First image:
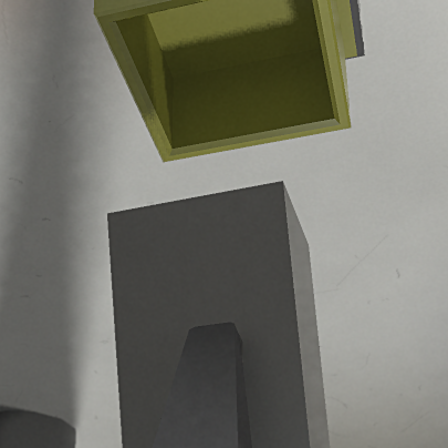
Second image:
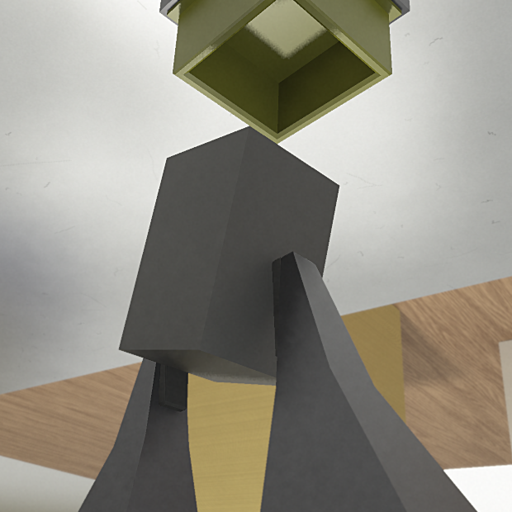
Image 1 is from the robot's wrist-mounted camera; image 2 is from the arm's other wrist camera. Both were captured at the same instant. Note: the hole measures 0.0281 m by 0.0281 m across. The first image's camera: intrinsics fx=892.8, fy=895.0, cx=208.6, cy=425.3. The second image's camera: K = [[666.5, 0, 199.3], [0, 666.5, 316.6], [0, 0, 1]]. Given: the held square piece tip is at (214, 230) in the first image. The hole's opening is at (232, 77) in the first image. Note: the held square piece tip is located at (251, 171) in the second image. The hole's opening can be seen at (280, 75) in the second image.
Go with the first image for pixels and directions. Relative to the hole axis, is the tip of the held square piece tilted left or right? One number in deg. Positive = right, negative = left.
-4

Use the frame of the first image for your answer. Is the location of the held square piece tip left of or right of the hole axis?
Left

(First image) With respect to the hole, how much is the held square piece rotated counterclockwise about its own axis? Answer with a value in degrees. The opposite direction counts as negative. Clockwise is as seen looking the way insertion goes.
0

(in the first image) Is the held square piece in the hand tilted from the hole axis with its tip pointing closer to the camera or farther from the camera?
Closer

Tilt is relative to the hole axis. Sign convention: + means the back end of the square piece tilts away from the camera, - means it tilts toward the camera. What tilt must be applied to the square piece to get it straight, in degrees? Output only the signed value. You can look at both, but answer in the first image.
-13

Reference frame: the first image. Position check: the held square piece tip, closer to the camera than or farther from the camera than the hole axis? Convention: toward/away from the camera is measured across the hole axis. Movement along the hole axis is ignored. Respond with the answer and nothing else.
Farther

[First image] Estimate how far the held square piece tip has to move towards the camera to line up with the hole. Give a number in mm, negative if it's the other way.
4.2

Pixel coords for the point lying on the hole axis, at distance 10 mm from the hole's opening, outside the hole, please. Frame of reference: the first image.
(233, 128)

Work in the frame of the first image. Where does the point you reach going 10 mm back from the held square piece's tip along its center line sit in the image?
(220, 295)

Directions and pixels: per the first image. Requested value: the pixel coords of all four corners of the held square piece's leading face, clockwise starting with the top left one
(107, 213), (283, 180), (308, 244), (160, 269)

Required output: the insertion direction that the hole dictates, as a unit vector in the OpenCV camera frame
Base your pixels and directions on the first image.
[-0.01, -0.92, 0.40]

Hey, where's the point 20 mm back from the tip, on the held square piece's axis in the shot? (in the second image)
(230, 266)

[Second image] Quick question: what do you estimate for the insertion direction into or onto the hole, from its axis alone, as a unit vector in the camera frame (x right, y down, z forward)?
[0.07, -0.91, 0.41]

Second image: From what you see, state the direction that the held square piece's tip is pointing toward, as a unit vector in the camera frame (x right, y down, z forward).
[0.22, -0.95, 0.22]

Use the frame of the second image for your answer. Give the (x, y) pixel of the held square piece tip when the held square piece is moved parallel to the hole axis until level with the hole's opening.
(256, 73)

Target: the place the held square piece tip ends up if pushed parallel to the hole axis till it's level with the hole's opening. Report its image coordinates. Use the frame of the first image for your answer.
(213, 97)

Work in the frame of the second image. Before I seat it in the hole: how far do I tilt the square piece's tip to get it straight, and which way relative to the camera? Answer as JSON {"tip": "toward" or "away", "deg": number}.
{"tip": "away", "deg": 11}

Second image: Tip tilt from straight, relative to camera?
11° toward the camera.
